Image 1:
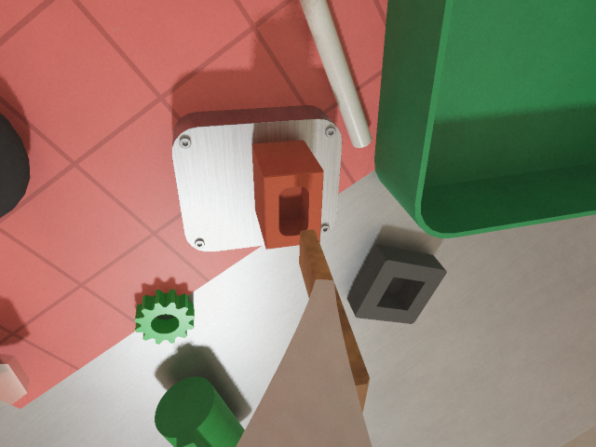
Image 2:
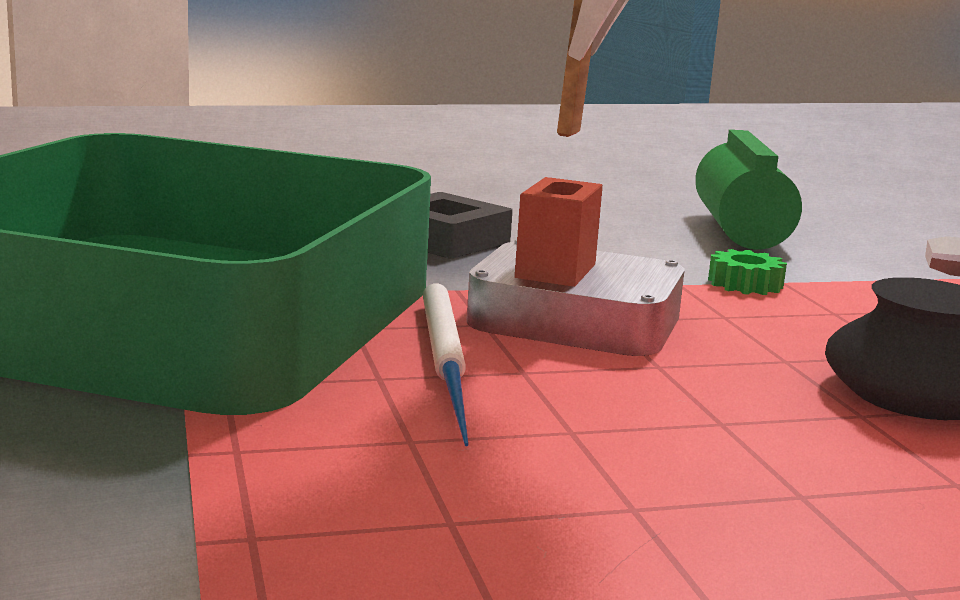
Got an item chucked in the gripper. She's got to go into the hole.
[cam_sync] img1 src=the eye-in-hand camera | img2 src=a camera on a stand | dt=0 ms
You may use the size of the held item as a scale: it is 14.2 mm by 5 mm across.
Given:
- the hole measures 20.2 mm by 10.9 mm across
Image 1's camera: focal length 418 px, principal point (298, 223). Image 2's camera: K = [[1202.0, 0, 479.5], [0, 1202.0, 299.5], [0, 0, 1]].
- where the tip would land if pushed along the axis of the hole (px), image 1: (294, 217)

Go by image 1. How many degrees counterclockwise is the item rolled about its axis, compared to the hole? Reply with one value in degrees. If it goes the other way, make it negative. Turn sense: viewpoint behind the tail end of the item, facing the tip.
0
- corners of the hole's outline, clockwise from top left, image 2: (539, 192), (554, 180), (585, 184), (571, 196)
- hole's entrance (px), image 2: (562, 188)
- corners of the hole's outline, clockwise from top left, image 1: (278, 188), (309, 185), (308, 233), (279, 237)

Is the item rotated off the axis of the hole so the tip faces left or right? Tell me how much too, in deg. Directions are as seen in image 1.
3° right
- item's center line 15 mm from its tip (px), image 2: (574, 89)
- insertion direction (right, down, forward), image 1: [-0.23, -0.53, 0.82]
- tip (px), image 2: (568, 134)

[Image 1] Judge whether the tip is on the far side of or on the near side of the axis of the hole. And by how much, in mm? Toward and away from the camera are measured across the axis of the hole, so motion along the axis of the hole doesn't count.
1.9 mm to the far side

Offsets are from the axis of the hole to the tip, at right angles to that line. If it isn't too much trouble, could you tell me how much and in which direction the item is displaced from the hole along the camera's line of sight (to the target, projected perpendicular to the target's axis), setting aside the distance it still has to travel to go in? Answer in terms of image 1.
1.9 mm away from the camera
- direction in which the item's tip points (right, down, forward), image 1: [-0.18, -0.57, 0.80]
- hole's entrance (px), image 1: (294, 212)
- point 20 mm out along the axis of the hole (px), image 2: (567, 129)
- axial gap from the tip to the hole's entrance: 17.9 mm
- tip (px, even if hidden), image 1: (306, 245)
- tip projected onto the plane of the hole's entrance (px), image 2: (563, 187)
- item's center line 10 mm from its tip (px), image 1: (312, 266)

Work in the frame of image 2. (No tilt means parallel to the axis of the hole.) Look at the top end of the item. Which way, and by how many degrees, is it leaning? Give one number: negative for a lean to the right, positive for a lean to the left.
-3°

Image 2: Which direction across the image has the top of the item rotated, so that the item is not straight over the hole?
Right
